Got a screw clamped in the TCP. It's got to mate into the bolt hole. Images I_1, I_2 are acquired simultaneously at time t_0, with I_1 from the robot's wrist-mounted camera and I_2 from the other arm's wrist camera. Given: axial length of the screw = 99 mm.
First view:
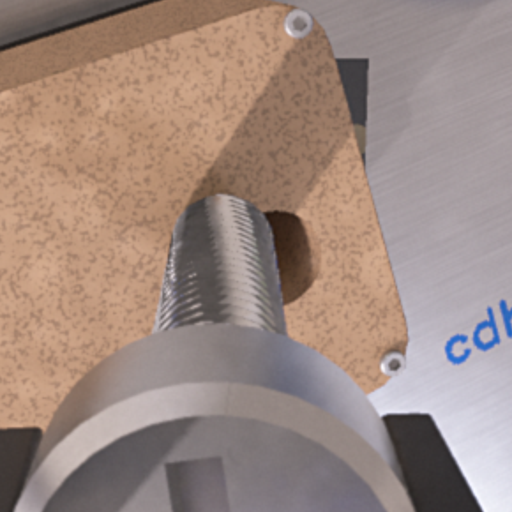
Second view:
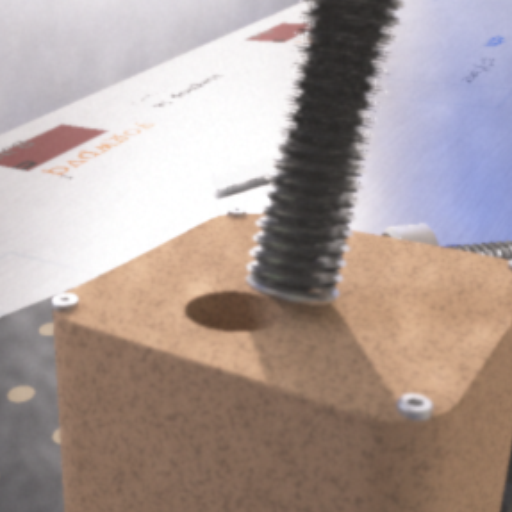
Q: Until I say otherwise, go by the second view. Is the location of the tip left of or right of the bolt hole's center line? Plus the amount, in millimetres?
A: right, 11.6 mm
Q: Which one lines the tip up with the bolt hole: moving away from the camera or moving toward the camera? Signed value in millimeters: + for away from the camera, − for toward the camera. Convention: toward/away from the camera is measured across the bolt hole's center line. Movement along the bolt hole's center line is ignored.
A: -4.3
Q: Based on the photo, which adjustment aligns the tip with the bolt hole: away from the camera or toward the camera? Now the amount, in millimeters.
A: toward, 4.3 mm
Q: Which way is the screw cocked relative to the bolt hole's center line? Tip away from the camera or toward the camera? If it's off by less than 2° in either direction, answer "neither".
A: toward
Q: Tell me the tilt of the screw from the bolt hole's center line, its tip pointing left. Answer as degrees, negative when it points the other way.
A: 9
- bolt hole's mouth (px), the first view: (272, 259)
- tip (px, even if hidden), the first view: (221, 242)
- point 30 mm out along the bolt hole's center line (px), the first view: (319, 319)
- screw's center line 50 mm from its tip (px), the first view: (219, 354)
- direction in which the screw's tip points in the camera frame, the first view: [0.00, -0.15, 0.99]
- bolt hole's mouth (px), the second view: (233, 310)
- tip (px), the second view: (290, 291)
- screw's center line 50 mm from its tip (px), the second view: (343, 48)
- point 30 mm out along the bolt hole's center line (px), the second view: (237, 170)
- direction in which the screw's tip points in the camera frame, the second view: [-0.16, 0.96, 0.25]
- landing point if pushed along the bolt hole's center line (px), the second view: (289, 304)
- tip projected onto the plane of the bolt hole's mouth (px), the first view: (218, 237)
